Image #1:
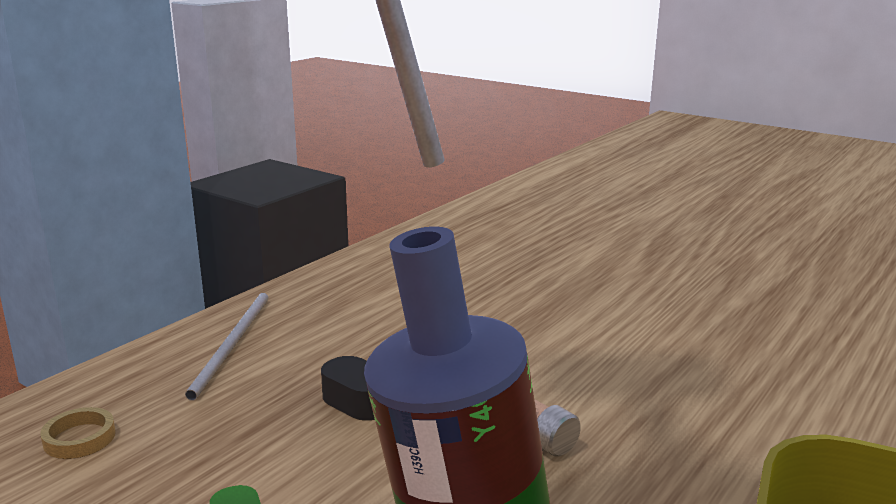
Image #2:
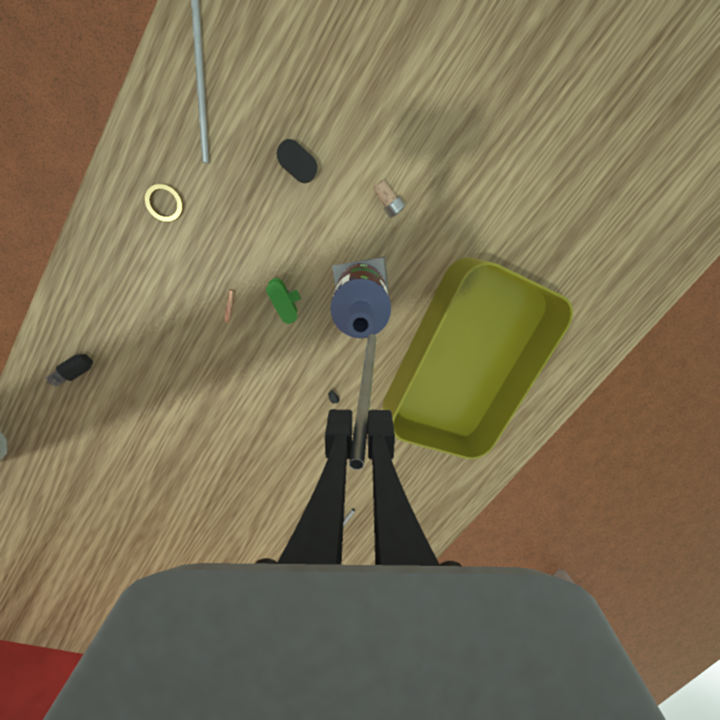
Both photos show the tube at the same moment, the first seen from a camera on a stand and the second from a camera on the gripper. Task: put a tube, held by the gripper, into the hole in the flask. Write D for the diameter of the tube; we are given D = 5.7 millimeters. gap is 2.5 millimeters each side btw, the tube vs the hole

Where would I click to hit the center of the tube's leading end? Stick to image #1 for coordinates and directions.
[433, 162]
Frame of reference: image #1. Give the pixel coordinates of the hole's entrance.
[421, 239]
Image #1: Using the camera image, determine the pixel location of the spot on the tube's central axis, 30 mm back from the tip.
[402, 50]
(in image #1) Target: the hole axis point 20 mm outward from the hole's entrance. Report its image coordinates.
[407, 169]
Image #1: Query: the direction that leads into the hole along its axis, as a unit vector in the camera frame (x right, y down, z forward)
[0.17, 0.91, 0.39]
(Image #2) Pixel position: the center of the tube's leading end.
[372, 338]
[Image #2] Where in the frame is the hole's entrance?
[360, 324]
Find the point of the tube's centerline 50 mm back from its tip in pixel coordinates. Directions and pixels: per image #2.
[366, 383]
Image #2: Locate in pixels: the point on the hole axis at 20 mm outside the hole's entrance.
[360, 335]
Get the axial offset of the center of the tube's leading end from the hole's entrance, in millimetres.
21 mm
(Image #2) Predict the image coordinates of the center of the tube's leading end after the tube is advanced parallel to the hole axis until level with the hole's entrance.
[371, 327]
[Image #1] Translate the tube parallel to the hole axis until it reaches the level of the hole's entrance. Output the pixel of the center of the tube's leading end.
[447, 237]
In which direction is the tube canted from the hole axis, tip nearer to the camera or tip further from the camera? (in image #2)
Nearer
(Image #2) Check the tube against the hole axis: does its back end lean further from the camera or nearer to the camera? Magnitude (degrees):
Further, 6°
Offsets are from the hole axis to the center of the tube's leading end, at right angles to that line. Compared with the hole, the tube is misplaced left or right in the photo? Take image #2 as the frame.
Right
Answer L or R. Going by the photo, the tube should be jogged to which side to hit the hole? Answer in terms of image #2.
L
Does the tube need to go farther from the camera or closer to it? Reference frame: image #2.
Closer to the camera, by 2 mm.
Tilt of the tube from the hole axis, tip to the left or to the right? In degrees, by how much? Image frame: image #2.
Right, 5°
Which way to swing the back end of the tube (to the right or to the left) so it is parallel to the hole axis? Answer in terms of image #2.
Right
